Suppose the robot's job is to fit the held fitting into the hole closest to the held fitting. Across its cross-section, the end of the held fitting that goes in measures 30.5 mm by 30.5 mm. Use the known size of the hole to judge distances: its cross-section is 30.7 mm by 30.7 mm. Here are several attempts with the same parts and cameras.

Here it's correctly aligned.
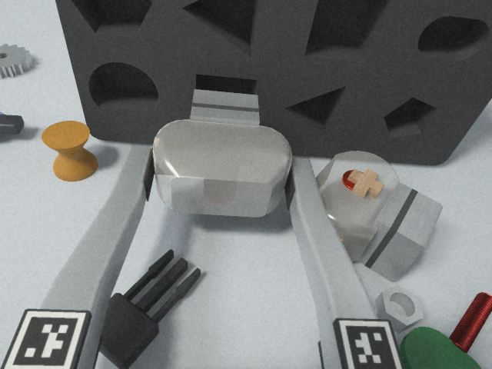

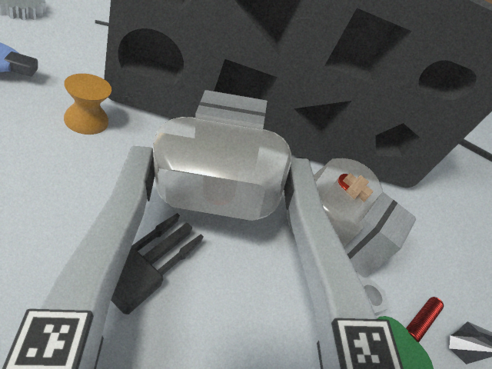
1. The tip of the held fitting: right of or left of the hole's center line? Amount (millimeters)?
Left, 4 mm
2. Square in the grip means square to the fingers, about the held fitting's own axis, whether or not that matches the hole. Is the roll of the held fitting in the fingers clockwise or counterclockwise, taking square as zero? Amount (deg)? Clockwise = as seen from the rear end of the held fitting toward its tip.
0°
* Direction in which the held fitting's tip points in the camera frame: [0.12, -0.68, 0.72]

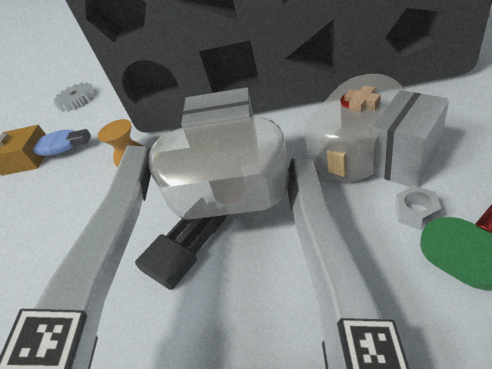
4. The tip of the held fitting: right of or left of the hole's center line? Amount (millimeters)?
Left, 2 mm
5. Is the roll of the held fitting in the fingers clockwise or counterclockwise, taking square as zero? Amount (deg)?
Counterclockwise, 17°
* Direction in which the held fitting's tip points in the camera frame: [-0.02, -0.73, 0.69]

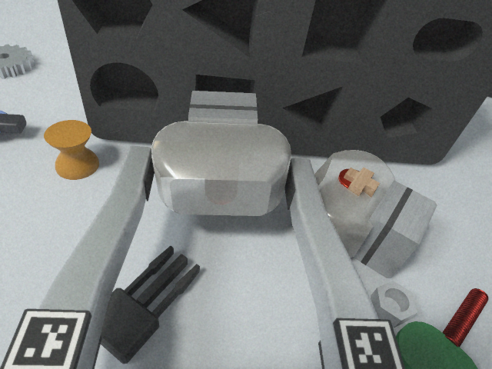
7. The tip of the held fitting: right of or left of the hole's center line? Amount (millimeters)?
0 mm
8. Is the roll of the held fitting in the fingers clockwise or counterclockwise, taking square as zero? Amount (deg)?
Counterclockwise, 3°
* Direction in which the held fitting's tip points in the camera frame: [-0.02, -0.73, 0.69]
